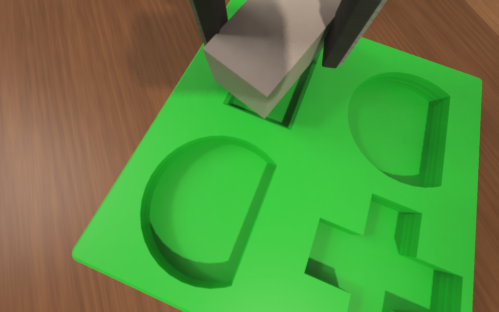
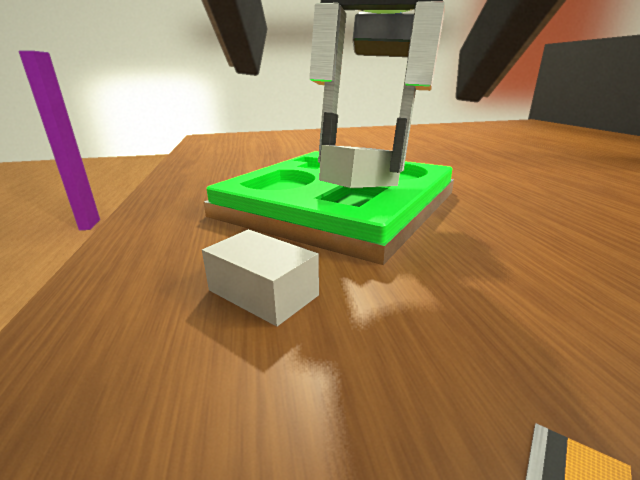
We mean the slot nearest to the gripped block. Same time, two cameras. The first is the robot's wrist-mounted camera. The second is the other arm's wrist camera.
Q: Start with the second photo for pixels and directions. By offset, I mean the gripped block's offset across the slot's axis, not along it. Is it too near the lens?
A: Yes
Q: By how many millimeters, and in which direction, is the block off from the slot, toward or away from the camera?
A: 2.1 mm toward the camera
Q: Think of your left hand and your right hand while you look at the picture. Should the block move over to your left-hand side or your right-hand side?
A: It should move over to the left-hand side.
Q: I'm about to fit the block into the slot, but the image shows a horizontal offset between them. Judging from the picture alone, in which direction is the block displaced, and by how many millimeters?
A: Right, 3.6 mm.
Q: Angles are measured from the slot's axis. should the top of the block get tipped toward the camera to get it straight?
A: yes
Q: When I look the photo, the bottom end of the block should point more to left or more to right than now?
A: right
